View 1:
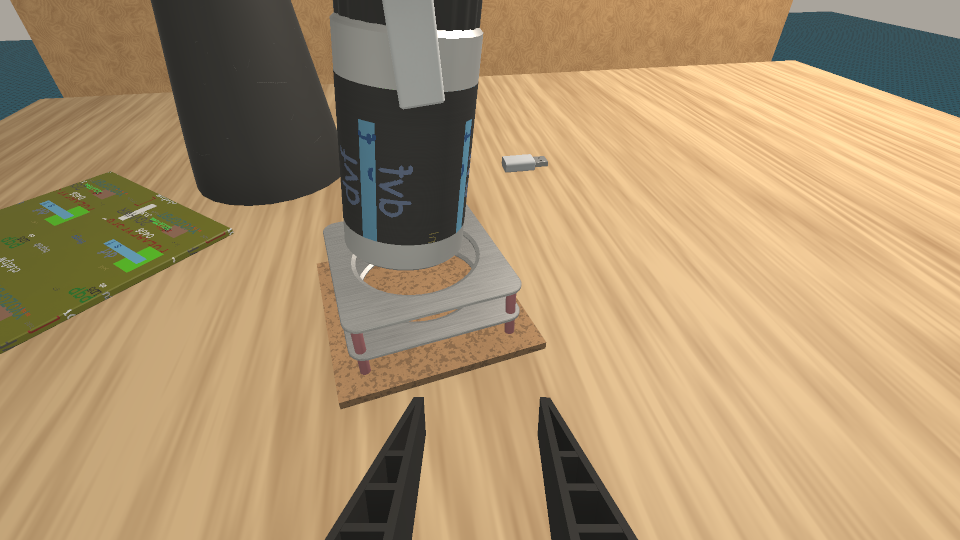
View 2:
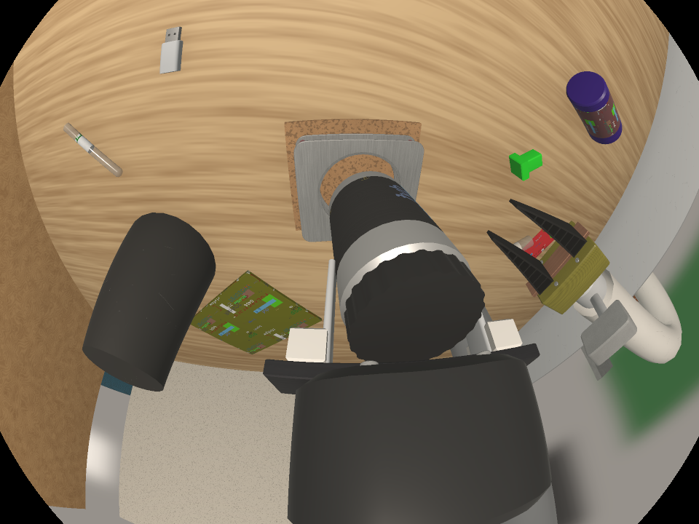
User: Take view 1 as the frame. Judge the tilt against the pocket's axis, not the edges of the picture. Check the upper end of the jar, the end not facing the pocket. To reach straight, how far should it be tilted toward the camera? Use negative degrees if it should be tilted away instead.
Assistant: 2°
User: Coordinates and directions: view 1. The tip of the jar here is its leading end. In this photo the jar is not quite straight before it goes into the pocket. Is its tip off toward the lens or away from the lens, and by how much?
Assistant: Toward the lens, 2°
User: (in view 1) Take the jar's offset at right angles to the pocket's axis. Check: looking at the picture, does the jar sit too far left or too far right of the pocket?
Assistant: Too far left
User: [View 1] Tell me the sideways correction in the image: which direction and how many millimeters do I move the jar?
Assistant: Right, 4.9 mm
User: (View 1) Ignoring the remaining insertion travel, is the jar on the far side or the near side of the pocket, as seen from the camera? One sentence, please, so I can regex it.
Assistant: It is on the near side.
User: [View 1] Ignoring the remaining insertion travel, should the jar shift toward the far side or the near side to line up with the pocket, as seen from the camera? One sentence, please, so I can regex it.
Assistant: It should shift toward the far side.
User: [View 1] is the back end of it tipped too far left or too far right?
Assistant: right
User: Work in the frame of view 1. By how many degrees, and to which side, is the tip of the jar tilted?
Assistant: 7° to the left
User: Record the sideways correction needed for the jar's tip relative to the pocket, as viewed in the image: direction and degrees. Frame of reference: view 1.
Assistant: Right, 7°
